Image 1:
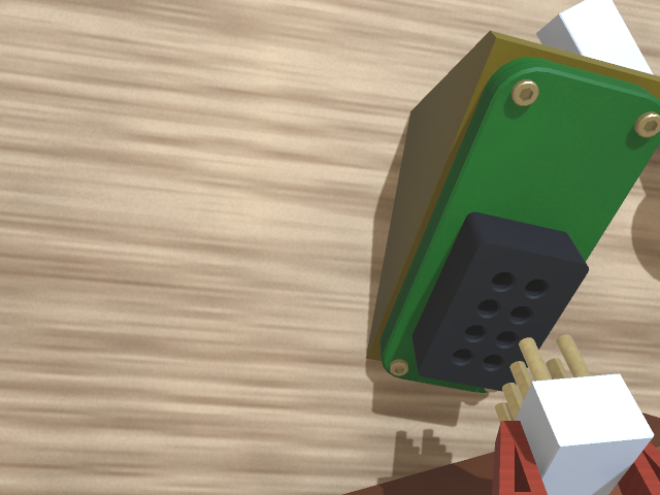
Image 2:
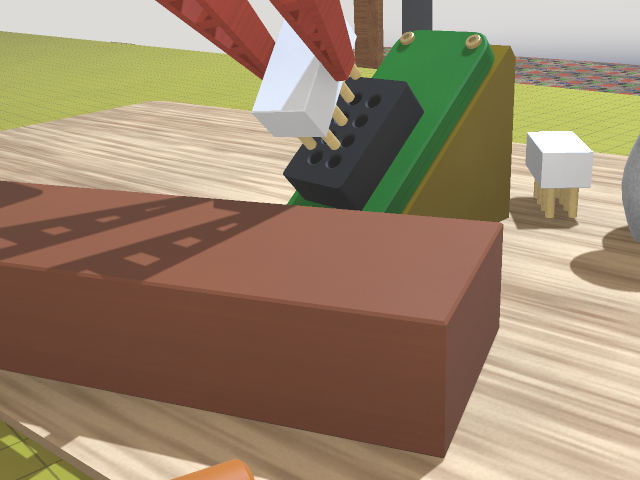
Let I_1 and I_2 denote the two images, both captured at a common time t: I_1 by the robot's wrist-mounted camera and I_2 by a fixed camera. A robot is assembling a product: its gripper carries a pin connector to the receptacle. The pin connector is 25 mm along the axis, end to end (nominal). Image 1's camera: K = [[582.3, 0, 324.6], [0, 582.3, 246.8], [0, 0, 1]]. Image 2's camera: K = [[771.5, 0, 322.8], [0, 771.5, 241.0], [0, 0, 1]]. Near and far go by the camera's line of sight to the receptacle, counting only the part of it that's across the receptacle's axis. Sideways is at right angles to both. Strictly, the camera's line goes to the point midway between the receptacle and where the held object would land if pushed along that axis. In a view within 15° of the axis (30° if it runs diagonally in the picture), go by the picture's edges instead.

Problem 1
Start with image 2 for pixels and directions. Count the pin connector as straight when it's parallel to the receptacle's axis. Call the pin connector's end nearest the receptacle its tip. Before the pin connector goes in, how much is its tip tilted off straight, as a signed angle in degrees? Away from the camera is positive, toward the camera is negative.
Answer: +10°
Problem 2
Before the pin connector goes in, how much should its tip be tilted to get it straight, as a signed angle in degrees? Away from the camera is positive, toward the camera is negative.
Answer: -10°
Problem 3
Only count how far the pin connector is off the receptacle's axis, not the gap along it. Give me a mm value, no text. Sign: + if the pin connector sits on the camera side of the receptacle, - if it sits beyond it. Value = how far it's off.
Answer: 5.9
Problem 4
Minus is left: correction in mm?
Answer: -0.9 mm
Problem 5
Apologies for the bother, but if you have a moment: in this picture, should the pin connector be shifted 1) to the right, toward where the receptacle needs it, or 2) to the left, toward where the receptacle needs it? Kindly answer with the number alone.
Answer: 2
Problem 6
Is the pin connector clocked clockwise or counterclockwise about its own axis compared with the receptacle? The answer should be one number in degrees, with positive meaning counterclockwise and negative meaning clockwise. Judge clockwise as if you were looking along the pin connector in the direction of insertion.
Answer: +14
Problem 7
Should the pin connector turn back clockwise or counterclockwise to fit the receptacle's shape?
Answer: clockwise
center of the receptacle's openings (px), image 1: [497, 324]
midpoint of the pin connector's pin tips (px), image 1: [530, 374]
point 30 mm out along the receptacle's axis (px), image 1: [535, 430]
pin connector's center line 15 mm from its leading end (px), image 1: [557, 437]
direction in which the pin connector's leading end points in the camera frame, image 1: [-0.10, -0.68, 0.73]
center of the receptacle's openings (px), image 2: [344, 129]
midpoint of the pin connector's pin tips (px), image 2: [334, 110]
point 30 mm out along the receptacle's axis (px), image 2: [294, 60]
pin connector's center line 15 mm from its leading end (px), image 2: [311, 80]
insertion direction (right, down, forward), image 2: [0.49, 0.55, 0.68]
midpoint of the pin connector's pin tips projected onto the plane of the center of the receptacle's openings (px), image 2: [353, 136]
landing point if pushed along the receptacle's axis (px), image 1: [515, 335]
